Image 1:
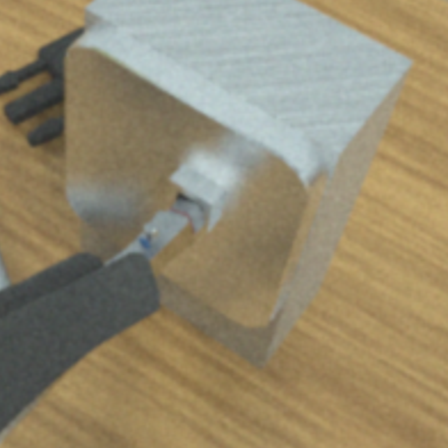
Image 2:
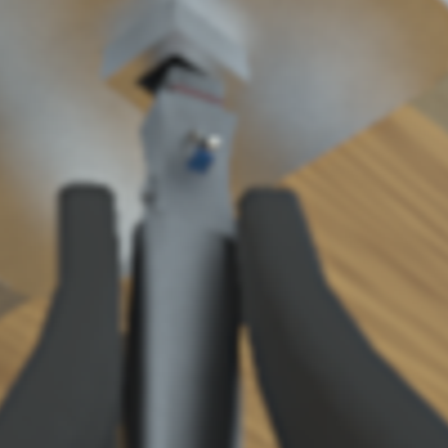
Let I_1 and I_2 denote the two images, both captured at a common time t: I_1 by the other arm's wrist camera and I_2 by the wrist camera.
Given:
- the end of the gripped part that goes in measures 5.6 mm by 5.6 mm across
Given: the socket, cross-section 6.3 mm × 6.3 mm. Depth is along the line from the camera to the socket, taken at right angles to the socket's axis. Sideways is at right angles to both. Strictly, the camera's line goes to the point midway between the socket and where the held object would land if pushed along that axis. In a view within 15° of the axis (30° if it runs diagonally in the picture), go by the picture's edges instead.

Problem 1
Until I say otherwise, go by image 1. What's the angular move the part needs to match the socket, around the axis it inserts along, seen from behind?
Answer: 24 degrees clockwise
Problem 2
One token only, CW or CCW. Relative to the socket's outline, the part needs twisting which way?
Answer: CW
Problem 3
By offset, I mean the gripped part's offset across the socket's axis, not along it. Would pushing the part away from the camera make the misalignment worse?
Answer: No
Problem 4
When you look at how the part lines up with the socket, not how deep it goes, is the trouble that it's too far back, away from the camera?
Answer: No
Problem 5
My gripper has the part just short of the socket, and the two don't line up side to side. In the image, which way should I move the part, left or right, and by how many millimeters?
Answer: Left, 1.2 mm
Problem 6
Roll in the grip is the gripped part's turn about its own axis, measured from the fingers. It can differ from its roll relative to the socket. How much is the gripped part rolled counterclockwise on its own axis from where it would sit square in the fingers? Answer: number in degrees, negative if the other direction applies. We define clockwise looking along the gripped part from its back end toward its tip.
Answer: -20
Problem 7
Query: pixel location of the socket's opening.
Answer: x=188, y=206
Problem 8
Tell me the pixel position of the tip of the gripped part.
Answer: x=192, y=210
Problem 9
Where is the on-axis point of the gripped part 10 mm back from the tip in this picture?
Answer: x=162, y=241
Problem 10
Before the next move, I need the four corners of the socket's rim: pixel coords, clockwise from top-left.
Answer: x=177, y=190, x=202, y=206, x=199, y=222, x=174, y=207
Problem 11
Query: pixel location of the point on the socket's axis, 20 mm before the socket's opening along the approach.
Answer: x=131, y=271
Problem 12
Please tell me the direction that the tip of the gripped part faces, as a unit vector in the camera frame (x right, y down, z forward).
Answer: [0.64, -0.61, 0.47]
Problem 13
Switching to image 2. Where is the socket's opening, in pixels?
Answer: x=174, y=82
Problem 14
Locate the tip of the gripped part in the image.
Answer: x=188, y=90
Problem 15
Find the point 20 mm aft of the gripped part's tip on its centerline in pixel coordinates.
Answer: x=185, y=225
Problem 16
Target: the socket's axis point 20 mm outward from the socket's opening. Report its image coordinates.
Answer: x=180, y=222
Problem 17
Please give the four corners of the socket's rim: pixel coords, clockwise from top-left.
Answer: x=131, y=82, x=175, y=50, x=218, y=82, x=173, y=113
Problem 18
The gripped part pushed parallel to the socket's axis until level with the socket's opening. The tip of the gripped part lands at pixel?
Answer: x=188, y=86
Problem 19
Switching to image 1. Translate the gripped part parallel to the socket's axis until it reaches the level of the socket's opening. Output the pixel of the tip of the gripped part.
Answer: x=194, y=208
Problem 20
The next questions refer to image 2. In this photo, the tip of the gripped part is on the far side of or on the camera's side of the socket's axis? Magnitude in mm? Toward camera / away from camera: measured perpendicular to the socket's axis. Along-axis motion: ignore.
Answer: 0.7 mm to the far side
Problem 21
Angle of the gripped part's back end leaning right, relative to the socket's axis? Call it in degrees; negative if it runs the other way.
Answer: -2
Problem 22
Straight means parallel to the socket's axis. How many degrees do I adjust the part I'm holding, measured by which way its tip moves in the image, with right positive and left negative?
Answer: -2°
